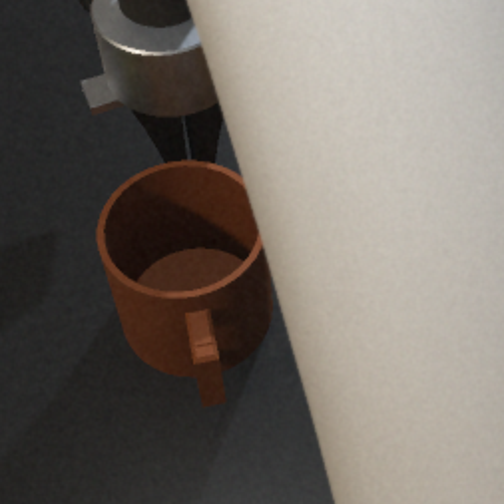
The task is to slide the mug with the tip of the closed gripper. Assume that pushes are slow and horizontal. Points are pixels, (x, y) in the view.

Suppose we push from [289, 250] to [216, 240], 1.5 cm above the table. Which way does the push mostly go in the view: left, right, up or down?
left

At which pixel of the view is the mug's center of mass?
[193, 286]

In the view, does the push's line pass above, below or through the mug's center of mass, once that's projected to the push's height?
Above it

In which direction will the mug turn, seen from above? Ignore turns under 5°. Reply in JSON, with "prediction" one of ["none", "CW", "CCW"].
{"prediction": "CCW"}
